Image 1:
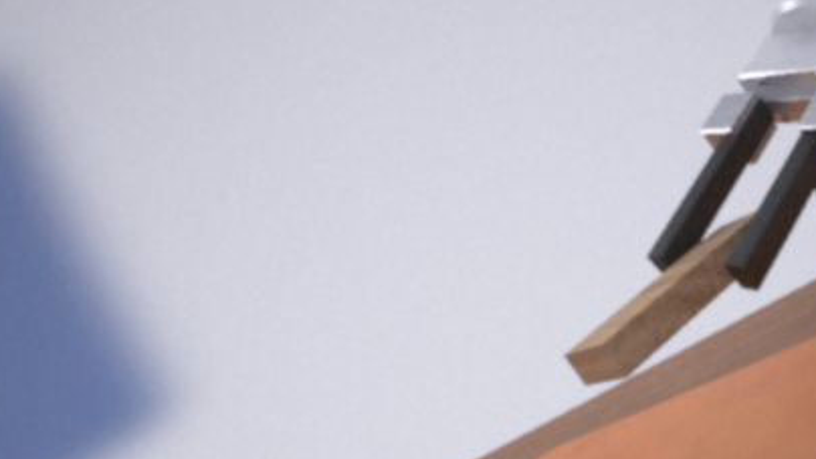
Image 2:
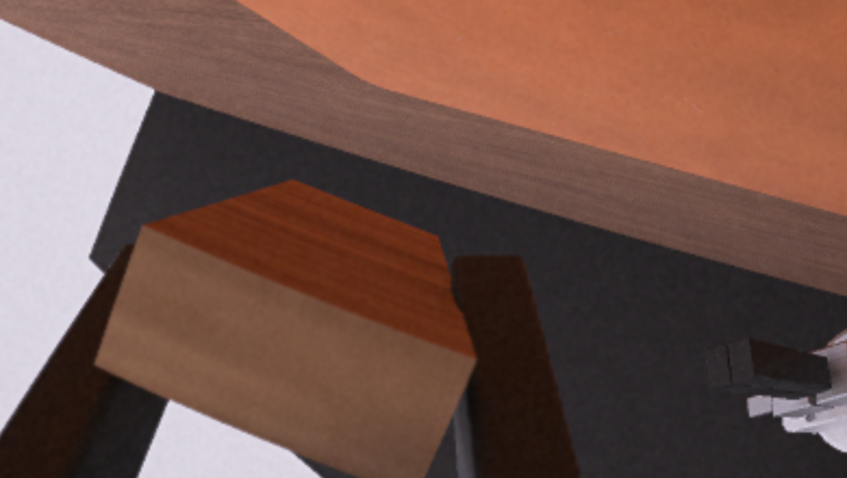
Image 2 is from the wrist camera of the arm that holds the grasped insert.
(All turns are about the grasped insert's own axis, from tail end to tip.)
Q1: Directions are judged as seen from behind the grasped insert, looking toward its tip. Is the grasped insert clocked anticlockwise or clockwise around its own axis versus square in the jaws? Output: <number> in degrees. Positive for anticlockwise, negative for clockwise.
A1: -20
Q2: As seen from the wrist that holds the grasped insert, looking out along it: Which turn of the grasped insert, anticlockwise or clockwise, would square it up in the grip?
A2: anticlockwise
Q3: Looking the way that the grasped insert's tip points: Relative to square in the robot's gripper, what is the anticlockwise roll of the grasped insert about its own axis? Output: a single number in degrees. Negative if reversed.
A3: -20
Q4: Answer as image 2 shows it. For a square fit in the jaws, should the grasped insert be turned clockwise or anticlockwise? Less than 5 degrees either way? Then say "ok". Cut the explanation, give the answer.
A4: anticlockwise
